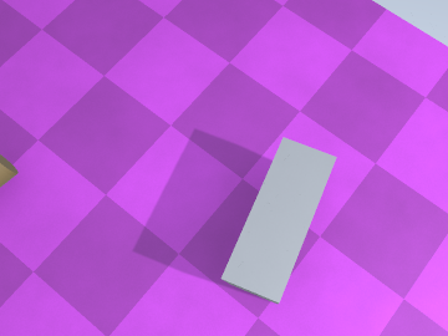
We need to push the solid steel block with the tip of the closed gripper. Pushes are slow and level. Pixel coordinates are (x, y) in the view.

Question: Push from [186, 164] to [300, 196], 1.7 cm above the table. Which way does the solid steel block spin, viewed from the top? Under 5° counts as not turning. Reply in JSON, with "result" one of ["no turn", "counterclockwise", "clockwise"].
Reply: {"result": "clockwise"}
